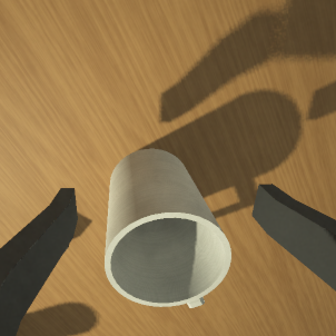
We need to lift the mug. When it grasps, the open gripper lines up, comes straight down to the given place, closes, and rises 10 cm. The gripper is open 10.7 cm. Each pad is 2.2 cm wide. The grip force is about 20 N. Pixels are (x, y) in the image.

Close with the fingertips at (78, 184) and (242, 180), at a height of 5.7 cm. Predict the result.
It slips out as the fingers close.
